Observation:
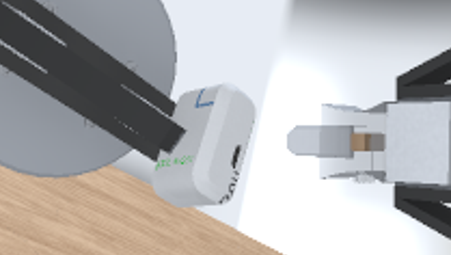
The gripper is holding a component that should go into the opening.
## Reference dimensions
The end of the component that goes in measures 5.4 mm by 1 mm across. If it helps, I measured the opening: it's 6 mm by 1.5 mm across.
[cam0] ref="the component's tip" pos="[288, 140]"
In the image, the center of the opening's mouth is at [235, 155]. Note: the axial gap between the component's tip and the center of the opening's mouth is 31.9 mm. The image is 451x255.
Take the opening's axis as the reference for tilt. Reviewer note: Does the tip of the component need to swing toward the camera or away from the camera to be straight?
The tip needs to swing 5° toward the camera.

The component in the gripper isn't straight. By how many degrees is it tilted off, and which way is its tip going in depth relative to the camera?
5°, tip away from the camera

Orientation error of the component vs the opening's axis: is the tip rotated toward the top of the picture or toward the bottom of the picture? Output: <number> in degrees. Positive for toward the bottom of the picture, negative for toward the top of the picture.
-7

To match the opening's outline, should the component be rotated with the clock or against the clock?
with

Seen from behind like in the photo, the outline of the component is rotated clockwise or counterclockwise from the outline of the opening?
counterclockwise

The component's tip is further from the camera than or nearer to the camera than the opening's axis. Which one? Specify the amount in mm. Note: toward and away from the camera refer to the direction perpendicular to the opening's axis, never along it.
nearer, 20 mm

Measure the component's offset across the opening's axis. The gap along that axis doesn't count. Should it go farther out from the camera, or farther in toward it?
Farther out from the camera, 20 mm.

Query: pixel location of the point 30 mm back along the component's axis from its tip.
[435, 143]

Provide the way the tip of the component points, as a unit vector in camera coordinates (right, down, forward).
[-0.74, -0.03, 0.68]

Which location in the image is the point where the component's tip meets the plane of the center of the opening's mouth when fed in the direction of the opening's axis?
[168, 159]

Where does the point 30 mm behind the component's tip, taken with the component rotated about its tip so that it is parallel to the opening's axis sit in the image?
[442, 117]
